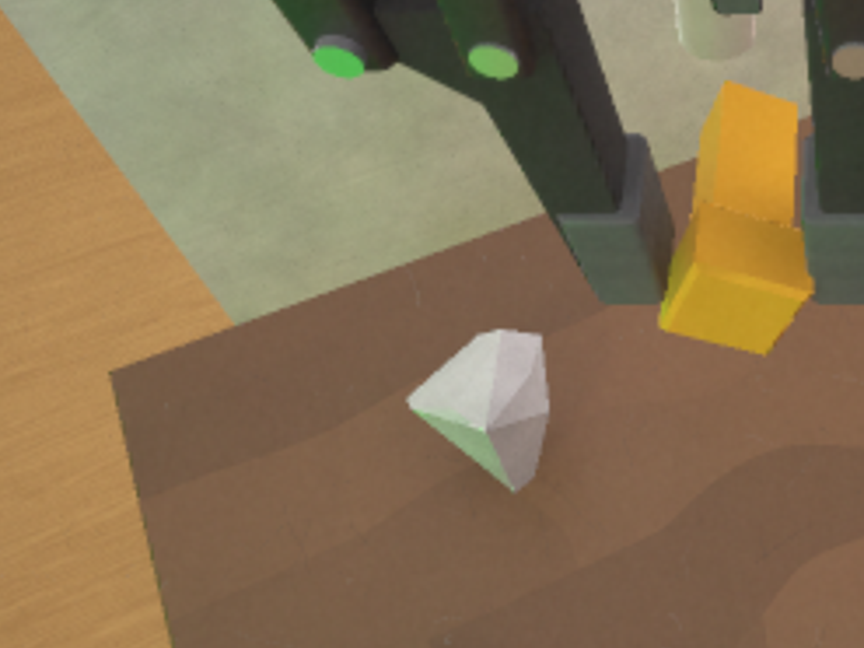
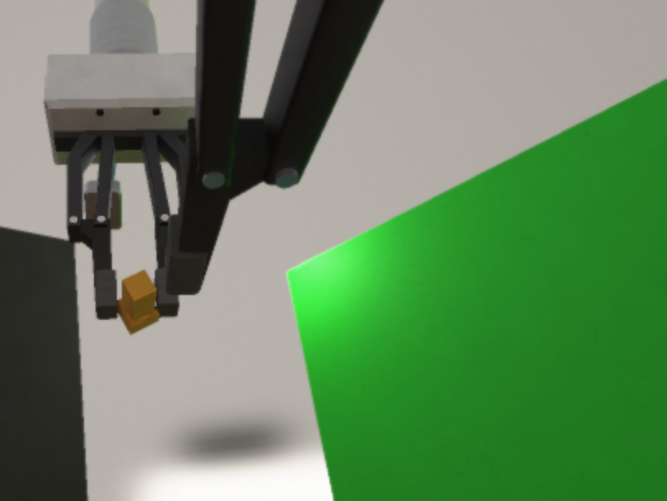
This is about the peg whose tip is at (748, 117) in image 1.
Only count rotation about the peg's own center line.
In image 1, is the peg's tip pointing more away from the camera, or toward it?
Away

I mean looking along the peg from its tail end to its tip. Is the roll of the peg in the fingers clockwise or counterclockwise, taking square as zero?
Clockwise

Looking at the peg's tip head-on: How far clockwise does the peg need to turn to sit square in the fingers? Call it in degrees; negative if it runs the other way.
25
